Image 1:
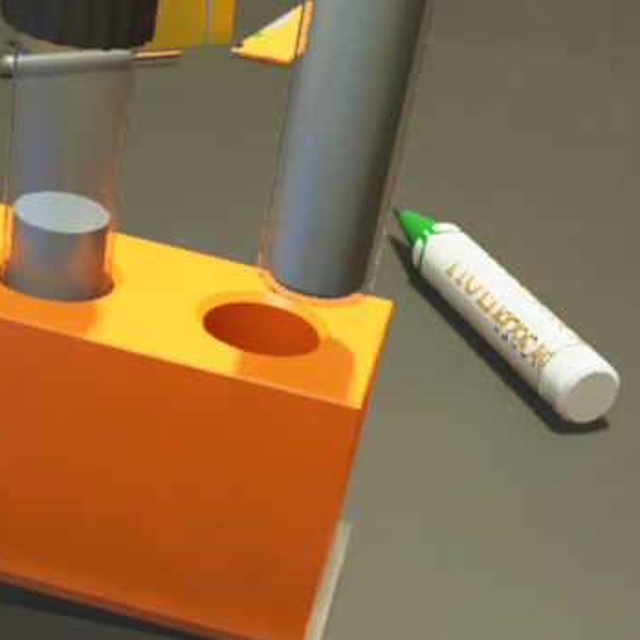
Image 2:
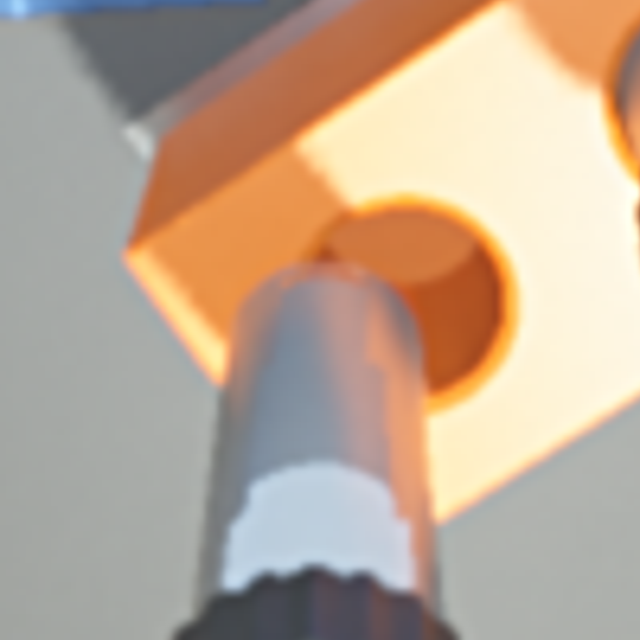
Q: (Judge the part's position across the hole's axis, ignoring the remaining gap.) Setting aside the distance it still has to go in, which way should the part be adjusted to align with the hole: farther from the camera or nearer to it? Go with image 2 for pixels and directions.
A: Nearer
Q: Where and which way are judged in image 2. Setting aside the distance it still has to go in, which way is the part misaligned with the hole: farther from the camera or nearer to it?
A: Farther
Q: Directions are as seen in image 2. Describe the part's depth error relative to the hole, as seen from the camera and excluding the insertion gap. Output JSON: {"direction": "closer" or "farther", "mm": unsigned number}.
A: {"direction": "farther", "mm": 1.4}
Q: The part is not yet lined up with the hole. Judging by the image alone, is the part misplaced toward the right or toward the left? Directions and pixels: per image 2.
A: Toward the left
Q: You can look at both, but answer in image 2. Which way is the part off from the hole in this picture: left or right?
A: left
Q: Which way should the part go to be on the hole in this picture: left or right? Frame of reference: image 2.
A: right
